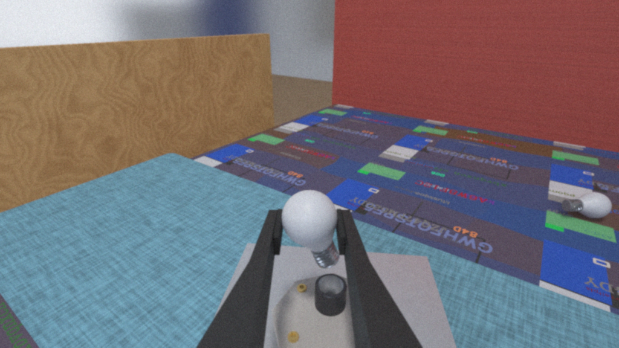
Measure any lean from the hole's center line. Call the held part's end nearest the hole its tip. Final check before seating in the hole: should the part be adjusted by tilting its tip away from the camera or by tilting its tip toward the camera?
It should be adjusted by tilting its tip 3° toward the camera.
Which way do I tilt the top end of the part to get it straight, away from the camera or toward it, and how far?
Away from the camera, 3 degrees
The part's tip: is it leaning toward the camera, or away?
away
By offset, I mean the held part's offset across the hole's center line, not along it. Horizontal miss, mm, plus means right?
-1.7 mm
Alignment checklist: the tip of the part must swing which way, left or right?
left
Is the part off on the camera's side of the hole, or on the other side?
the other side
